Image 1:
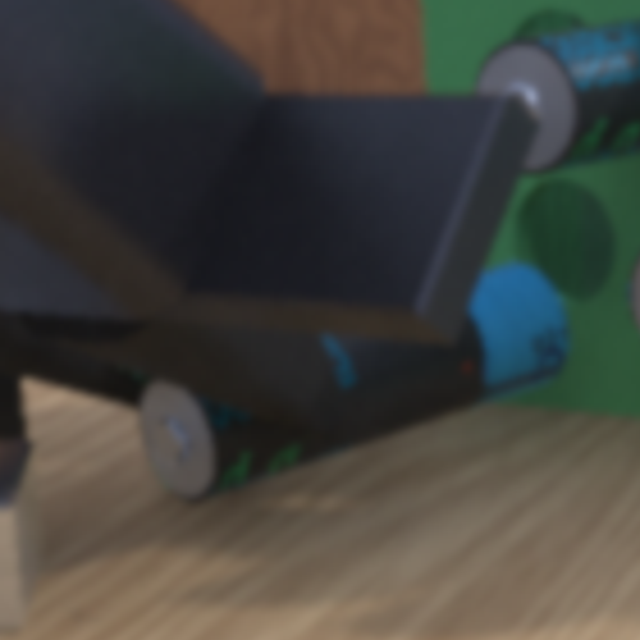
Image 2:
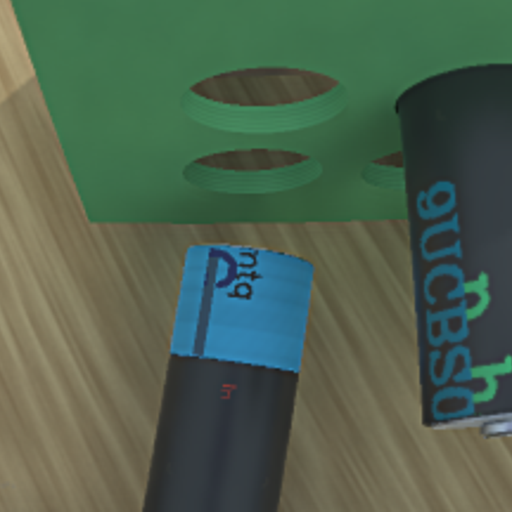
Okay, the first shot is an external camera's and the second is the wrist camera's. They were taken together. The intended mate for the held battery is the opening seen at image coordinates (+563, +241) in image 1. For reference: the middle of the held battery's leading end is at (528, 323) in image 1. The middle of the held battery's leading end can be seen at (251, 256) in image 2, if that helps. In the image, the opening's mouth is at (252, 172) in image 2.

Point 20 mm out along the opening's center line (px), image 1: (449, 269)
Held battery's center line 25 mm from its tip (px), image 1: (358, 379)
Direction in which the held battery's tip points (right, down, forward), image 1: [0.83, -0.28, 0.49]
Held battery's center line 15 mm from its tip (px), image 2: (230, 387)
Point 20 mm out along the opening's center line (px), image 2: (256, 358)
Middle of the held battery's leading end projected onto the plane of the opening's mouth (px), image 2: (249, 196)
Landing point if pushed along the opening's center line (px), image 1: (568, 312)
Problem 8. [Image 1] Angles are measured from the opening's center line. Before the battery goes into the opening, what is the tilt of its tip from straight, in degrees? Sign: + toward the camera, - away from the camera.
+10°
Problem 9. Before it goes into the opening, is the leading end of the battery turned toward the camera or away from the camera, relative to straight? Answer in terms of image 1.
toward
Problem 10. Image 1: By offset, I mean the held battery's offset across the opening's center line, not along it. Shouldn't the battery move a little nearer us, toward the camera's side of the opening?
Yes
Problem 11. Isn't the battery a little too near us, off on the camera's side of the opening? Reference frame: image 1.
No
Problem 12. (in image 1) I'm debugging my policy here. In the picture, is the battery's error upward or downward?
Downward
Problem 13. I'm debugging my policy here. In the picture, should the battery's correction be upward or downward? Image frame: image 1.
Upward
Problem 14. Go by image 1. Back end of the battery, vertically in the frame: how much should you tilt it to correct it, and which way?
3°, up
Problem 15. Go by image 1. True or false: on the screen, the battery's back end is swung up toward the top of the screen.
False
